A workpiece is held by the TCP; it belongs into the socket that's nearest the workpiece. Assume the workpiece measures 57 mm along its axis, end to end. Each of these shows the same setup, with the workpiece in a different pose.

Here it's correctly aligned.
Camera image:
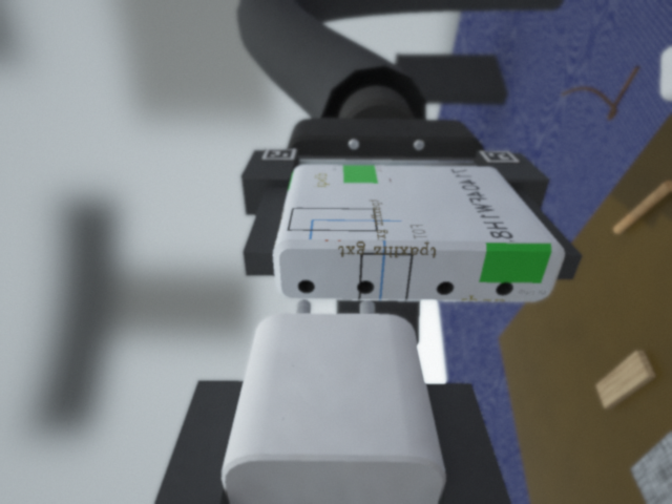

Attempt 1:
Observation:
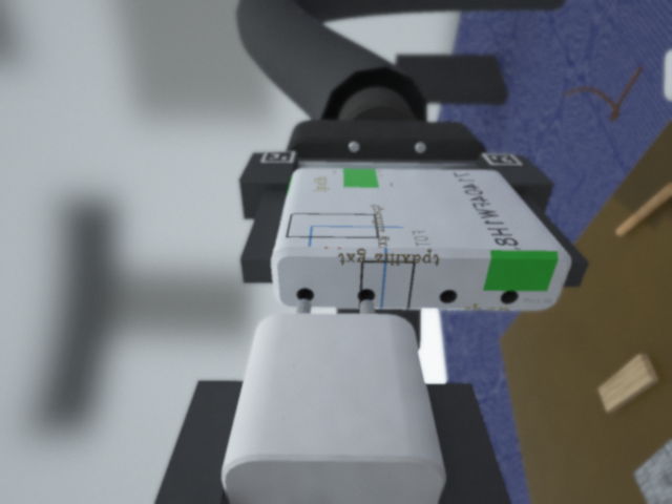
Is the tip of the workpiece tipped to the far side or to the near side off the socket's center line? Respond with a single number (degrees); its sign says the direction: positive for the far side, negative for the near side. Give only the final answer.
0
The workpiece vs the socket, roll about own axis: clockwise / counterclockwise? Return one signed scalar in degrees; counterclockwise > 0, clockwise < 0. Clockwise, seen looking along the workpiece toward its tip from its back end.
0
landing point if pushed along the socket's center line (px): (335, 295)
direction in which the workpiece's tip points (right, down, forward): [0.01, -0.54, 0.84]

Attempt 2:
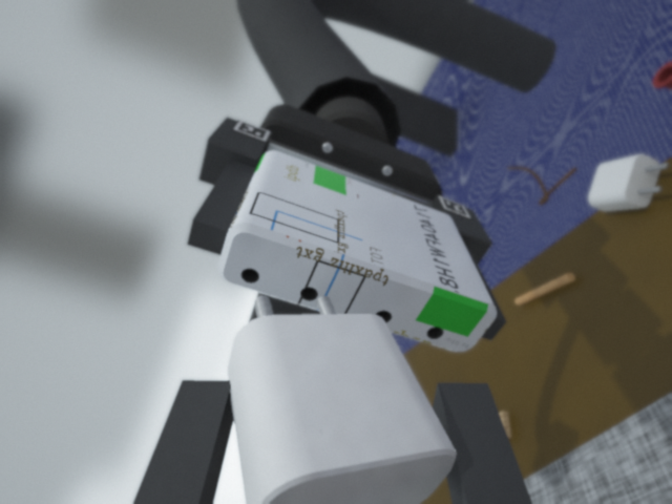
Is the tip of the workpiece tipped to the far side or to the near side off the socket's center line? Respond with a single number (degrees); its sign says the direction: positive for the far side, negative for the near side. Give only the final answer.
-3
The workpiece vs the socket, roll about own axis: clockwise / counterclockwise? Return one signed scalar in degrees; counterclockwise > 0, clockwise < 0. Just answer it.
5
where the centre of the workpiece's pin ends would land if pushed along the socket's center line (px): (295, 285)
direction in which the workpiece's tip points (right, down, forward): [-0.31, -0.60, 0.74]

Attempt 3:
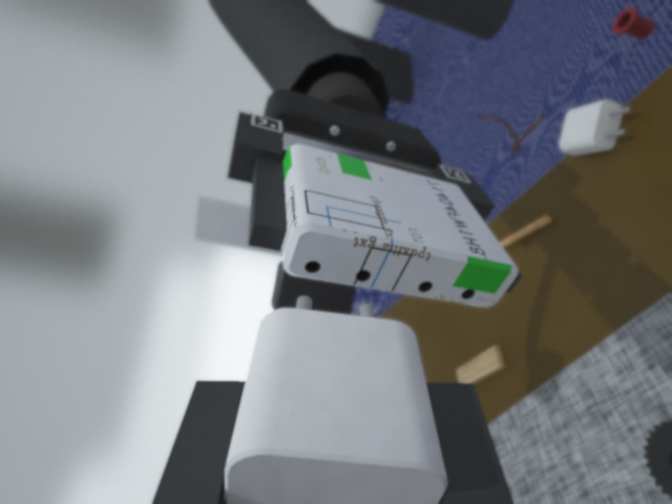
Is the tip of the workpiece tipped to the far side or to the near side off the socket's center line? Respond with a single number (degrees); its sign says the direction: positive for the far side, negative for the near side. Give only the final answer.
7
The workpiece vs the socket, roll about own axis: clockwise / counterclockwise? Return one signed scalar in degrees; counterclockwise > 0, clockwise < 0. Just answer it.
10
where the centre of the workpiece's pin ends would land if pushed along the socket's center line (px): (327, 259)
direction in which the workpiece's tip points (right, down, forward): [0.01, -0.54, 0.84]

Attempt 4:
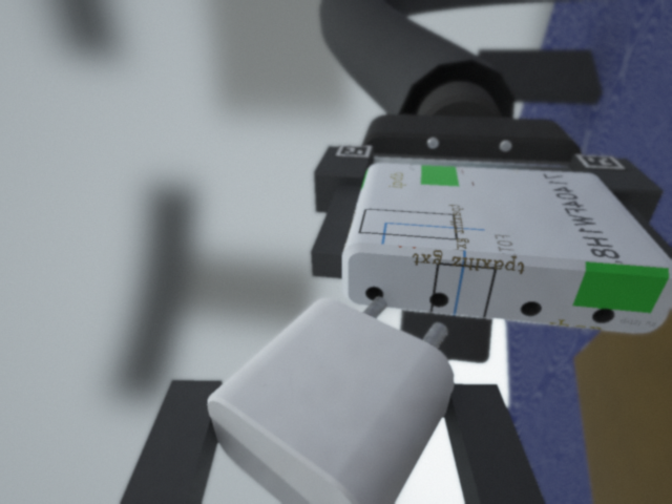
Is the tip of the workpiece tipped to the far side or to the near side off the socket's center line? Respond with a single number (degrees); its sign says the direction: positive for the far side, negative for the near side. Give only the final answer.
0
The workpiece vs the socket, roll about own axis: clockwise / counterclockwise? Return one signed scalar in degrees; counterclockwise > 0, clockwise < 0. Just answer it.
-1
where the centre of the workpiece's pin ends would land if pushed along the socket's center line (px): (410, 303)
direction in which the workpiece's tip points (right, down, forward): [0.58, -0.47, 0.67]

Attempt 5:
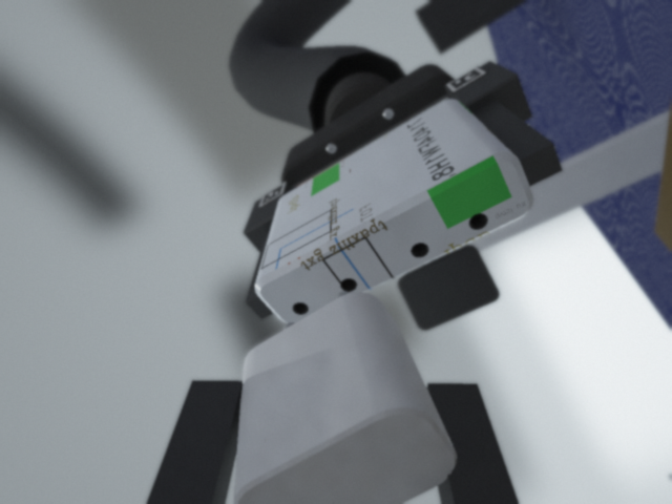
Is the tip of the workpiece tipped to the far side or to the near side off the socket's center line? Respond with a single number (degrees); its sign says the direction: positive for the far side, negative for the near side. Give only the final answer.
6
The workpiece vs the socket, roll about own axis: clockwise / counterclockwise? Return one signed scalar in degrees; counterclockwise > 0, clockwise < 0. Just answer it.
-1
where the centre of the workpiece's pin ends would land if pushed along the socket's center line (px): (318, 290)
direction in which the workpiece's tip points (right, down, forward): [-0.14, -0.45, 0.88]

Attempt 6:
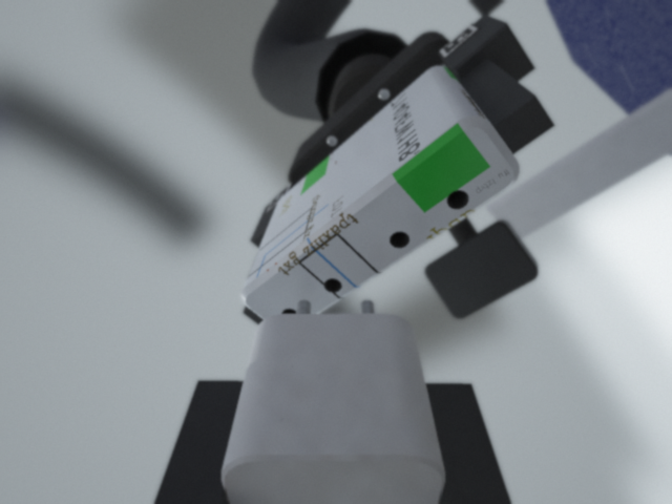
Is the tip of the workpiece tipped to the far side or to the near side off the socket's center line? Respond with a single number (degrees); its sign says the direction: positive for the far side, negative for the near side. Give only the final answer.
2
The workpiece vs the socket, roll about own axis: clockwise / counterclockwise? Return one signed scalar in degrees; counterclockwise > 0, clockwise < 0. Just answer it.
-42
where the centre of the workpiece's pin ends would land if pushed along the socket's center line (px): (336, 296)
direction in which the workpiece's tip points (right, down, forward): [0.01, -0.54, 0.84]

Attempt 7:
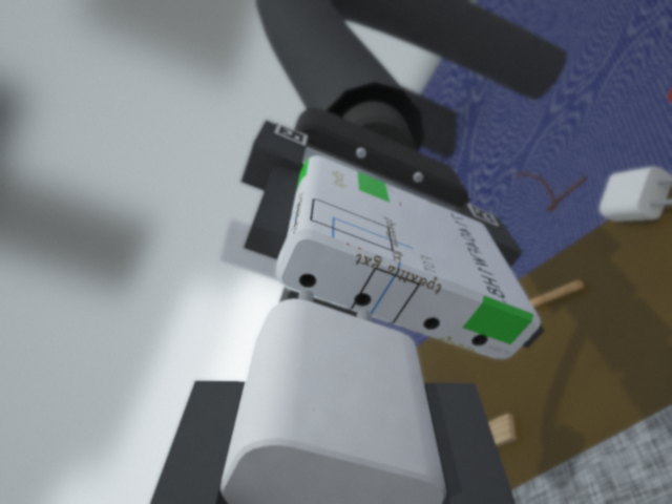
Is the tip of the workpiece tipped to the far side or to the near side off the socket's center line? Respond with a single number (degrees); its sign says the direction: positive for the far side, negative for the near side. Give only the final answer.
0
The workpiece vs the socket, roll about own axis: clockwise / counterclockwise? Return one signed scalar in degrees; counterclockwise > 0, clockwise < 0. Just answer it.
0
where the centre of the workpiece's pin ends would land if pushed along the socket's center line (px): (335, 290)
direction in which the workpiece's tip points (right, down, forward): [0.01, -0.54, 0.84]
